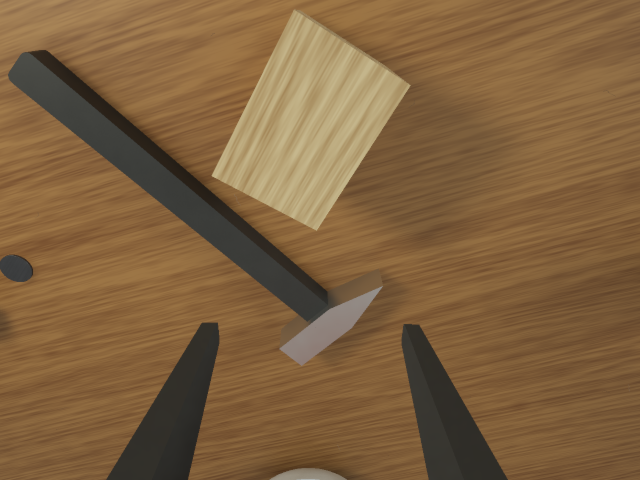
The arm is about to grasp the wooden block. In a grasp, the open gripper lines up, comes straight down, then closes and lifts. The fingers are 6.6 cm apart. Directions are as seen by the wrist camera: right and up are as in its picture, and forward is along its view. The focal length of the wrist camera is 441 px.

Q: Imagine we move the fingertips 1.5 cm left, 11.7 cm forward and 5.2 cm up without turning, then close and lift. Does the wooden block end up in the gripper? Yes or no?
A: No

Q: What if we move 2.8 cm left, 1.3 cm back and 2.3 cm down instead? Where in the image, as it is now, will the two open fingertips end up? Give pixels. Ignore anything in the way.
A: [124, 410] and [324, 411]

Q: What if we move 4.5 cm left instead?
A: [93, 330] and [278, 332]

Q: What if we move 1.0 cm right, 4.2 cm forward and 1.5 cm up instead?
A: [262, 278] and [407, 280]

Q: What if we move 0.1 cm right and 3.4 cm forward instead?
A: [239, 314] and [390, 316]

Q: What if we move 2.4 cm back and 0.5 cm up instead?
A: [200, 332] and [416, 334]

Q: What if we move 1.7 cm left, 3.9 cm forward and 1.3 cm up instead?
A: [201, 284] and [349, 285]
